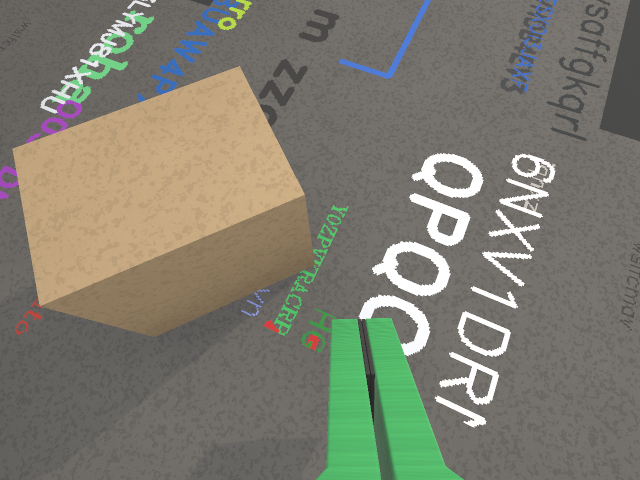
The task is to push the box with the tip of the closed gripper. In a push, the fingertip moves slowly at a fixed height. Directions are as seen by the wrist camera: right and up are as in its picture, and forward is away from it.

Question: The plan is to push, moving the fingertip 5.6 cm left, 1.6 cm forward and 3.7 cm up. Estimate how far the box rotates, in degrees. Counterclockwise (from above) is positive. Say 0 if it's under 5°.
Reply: 0

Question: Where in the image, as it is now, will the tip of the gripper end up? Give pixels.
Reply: (210, 236)

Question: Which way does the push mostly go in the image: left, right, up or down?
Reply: left
